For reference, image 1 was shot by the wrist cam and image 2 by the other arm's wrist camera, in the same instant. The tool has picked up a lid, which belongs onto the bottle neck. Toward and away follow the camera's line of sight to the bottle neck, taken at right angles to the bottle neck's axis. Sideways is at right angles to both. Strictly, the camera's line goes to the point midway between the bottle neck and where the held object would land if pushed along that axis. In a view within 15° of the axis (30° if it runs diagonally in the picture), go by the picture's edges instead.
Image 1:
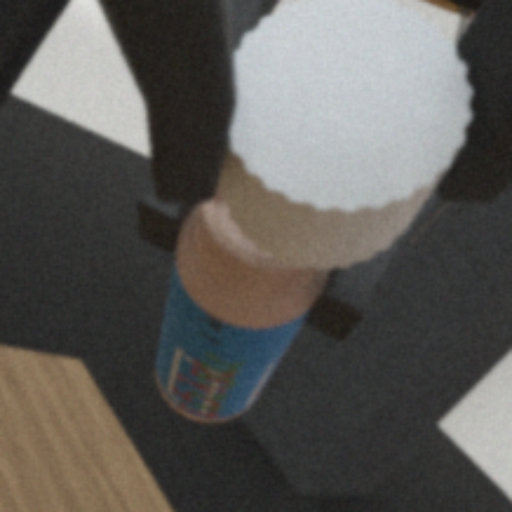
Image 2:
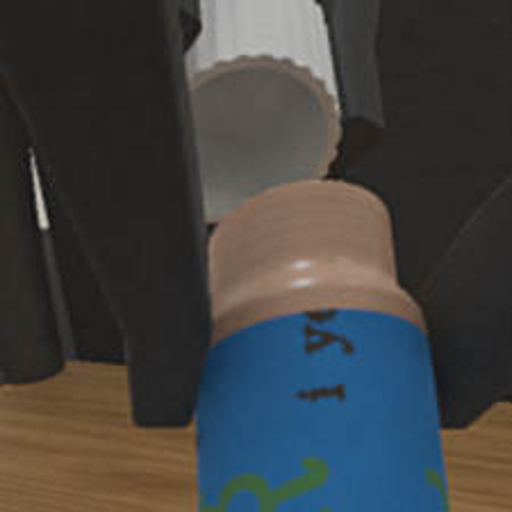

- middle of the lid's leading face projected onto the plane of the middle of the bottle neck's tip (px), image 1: (289, 240)
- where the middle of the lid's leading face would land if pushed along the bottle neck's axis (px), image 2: (249, 260)
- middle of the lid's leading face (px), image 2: (242, 149)
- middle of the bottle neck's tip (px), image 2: (295, 240)
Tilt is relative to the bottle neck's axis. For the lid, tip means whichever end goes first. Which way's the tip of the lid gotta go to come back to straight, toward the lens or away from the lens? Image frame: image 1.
Toward
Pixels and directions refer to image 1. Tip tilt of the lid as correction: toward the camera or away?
As correction, the tip should be tilted 11° toward the camera.
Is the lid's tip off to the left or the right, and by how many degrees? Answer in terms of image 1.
The right, 4°
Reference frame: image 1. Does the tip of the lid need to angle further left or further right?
Further left
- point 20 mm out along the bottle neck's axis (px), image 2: (287, 138)
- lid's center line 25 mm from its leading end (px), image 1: (342, 99)
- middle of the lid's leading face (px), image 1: (319, 175)
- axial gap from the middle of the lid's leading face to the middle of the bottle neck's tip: 22.8 mm
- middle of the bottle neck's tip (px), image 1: (271, 205)
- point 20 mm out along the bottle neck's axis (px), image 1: (293, 146)
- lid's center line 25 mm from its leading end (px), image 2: (237, 63)
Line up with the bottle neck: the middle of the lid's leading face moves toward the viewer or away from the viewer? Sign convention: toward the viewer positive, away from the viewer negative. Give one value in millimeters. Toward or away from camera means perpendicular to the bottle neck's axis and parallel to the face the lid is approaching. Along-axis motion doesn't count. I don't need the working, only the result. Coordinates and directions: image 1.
-6.1
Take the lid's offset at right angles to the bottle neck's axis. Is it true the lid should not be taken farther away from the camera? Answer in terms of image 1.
No
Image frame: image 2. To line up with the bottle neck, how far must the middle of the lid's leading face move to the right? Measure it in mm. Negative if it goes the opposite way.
7.7
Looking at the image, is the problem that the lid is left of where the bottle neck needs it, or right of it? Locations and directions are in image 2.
It's left of it.
